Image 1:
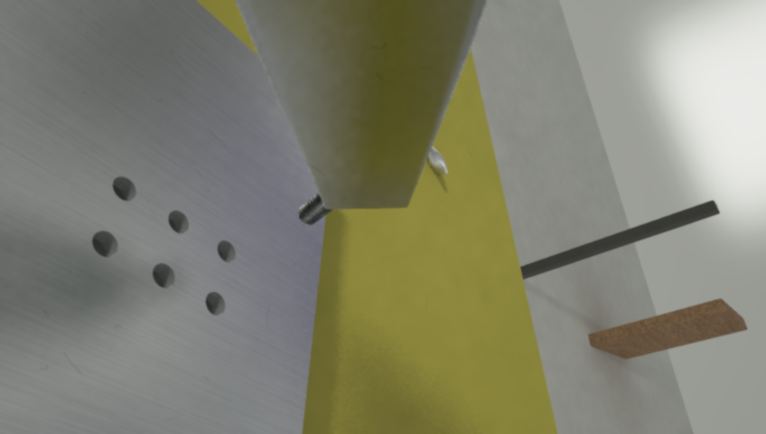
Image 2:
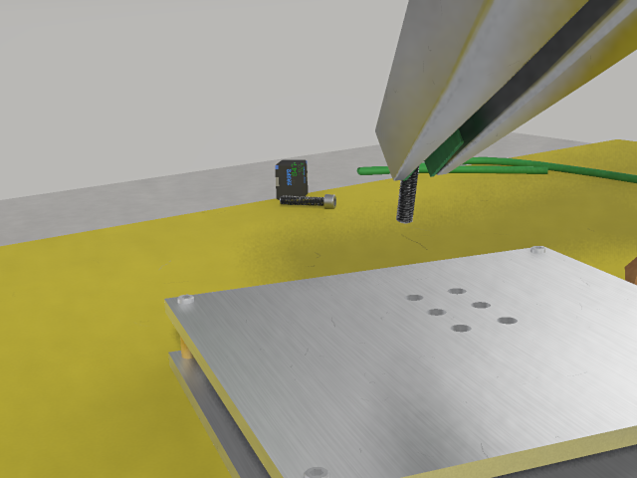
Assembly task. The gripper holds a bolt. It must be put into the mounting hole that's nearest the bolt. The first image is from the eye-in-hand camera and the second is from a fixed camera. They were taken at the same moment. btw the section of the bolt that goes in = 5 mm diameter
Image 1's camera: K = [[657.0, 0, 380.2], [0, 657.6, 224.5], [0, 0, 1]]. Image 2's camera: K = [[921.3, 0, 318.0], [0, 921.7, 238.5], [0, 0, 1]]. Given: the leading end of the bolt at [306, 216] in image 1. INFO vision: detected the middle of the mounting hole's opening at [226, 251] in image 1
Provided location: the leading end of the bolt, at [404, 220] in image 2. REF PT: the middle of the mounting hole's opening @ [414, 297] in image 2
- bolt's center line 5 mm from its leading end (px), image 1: [319, 206]
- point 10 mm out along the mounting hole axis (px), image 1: [255, 237]
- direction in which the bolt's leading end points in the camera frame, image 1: [-0.64, 0.43, 0.64]
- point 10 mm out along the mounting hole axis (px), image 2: [413, 265]
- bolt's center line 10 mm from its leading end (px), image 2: [408, 188]
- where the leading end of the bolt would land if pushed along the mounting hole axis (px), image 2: [404, 296]
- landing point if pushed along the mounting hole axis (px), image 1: [235, 249]
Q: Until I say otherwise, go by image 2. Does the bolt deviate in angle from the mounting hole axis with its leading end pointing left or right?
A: left
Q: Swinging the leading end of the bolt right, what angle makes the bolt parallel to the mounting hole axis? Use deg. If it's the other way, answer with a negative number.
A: 6.5
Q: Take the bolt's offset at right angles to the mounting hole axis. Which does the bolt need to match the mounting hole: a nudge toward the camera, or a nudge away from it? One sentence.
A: It needs a nudge toward the camera.
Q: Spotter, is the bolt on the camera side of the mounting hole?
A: No
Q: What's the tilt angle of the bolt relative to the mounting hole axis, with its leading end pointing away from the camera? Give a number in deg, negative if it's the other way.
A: 10.9
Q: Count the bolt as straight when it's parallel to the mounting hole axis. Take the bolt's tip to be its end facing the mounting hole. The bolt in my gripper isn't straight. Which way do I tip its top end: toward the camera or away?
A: Away from the camera.
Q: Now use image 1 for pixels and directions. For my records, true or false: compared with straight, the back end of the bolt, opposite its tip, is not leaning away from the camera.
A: True
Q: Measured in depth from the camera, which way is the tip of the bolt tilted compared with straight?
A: Away from the camera
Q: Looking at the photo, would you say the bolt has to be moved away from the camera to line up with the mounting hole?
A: No
